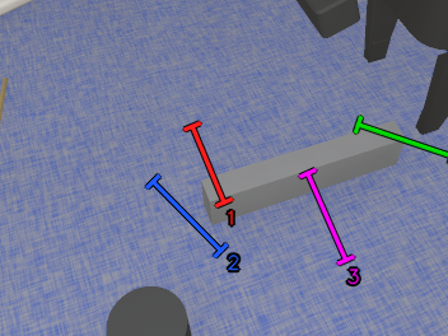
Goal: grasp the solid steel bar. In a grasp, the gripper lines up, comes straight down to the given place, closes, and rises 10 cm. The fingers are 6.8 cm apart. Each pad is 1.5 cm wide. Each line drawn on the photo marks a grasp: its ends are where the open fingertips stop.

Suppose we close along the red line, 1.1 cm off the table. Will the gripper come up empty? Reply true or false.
true
